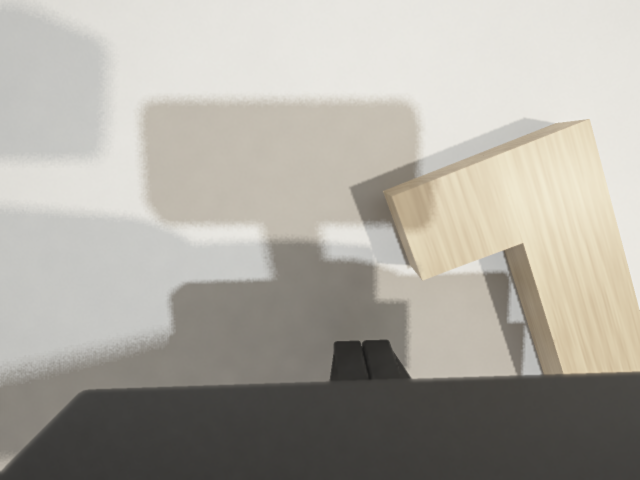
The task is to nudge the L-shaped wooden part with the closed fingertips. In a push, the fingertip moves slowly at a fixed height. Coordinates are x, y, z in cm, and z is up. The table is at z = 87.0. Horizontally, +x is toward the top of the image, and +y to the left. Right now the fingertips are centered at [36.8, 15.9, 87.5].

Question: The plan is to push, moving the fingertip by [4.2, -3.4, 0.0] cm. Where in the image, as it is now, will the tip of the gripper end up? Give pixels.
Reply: [497, 201]

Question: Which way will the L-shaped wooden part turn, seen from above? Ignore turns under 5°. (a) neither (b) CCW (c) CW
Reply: c

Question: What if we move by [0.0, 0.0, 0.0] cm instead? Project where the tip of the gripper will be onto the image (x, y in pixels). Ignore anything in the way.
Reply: [362, 351]

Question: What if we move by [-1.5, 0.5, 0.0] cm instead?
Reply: [343, 401]
